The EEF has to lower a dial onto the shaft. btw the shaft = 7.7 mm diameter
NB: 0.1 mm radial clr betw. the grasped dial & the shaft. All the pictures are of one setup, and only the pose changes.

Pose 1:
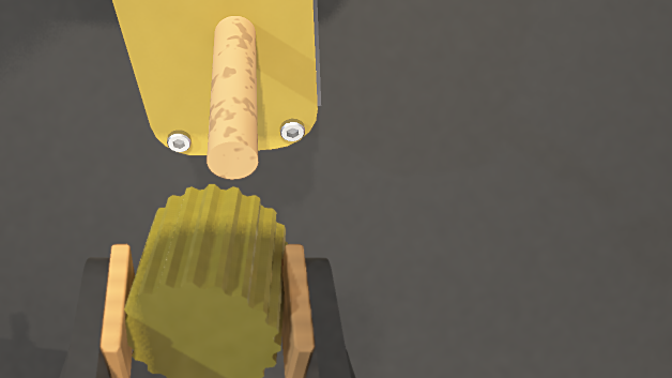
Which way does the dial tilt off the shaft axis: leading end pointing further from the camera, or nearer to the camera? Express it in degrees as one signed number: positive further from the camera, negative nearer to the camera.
9

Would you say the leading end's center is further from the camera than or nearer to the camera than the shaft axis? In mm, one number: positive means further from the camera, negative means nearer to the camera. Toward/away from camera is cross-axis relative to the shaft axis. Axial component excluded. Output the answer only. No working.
2.5
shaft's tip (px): (232, 161)
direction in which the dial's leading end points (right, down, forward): [0.14, -0.62, 0.77]

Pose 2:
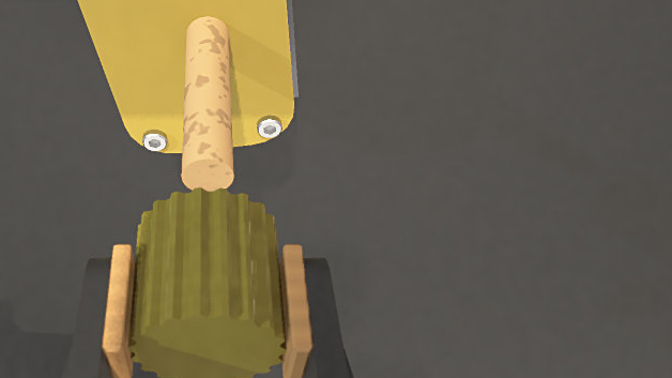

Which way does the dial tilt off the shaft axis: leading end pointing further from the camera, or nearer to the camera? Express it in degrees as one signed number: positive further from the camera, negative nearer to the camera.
0

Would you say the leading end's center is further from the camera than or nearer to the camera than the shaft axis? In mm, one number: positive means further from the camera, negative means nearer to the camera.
0.0
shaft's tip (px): (207, 176)
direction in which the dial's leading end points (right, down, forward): [0.00, -0.78, 0.62]

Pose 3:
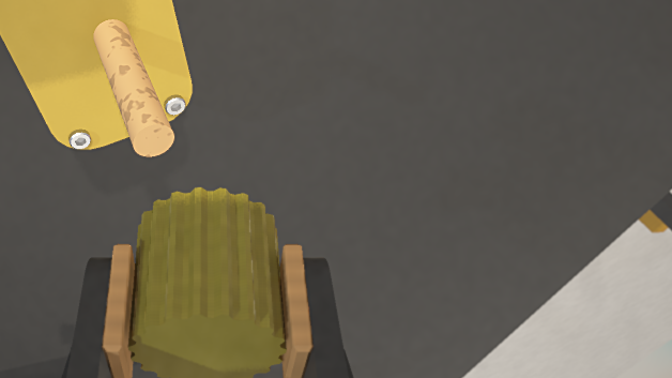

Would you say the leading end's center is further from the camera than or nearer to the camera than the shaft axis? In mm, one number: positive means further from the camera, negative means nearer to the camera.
-10.4
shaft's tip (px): (153, 140)
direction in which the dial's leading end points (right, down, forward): [0.00, -0.78, 0.62]

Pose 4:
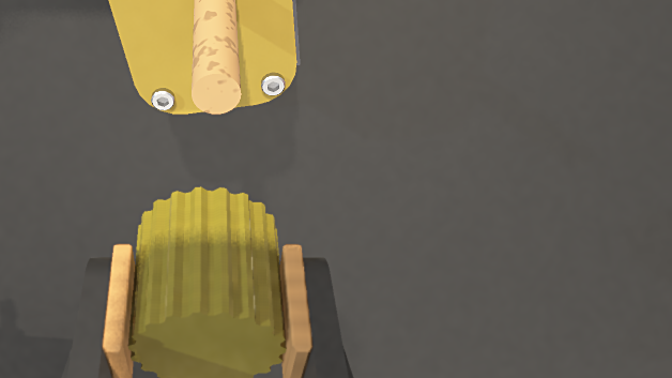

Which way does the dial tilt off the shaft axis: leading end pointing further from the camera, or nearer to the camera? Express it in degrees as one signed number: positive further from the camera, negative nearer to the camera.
-3

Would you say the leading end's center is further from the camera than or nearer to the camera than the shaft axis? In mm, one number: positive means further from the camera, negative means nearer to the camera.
6.2
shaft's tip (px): (216, 94)
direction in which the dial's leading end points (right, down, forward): [0.00, -0.77, 0.63]

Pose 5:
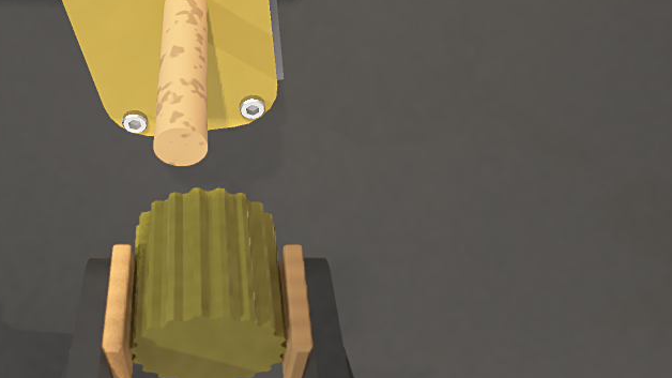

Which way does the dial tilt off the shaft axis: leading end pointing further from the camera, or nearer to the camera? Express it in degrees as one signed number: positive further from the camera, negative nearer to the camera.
-1

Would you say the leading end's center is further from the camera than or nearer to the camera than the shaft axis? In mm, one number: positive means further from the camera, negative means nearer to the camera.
5.3
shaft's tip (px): (180, 147)
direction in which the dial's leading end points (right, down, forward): [-0.02, -0.79, 0.61]

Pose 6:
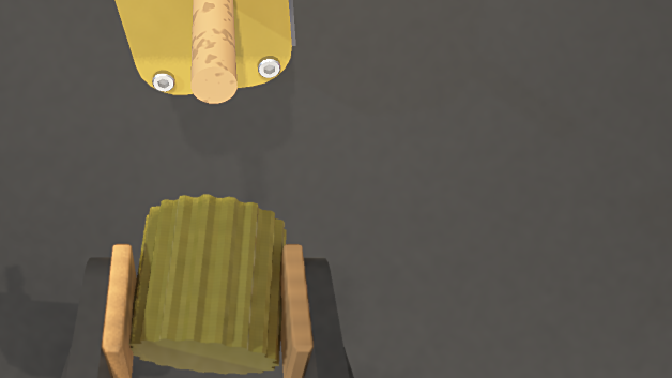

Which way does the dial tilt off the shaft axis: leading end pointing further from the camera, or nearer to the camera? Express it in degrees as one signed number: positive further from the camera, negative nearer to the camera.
-14

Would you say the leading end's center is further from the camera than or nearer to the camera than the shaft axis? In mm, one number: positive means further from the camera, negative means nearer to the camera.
-0.1
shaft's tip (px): (214, 85)
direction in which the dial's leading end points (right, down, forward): [0.10, -0.90, 0.42]

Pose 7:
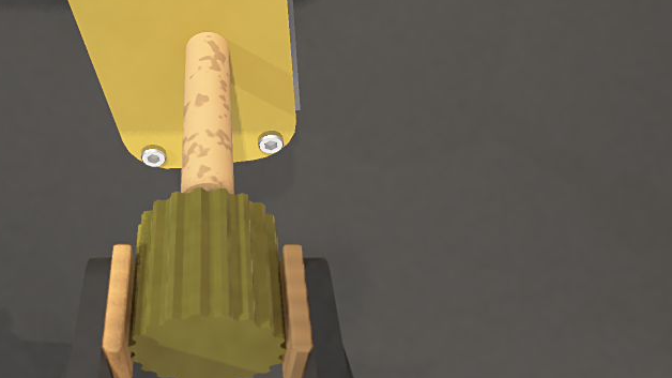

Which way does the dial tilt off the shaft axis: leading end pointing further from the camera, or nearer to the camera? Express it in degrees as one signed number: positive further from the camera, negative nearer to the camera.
0

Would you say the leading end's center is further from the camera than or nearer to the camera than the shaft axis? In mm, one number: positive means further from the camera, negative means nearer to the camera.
0.0
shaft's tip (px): (207, 200)
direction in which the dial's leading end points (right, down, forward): [0.00, -0.78, 0.62]

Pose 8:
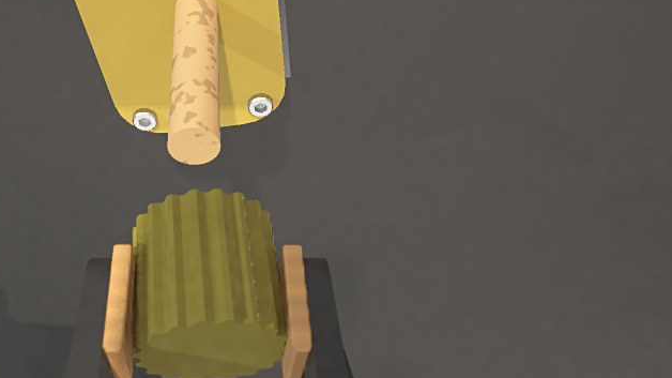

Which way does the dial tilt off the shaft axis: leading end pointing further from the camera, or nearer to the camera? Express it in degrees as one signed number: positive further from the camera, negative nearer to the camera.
-3

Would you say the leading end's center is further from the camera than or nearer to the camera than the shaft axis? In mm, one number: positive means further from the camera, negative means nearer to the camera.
3.3
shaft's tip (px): (193, 146)
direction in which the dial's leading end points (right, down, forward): [-0.07, -0.81, 0.58]
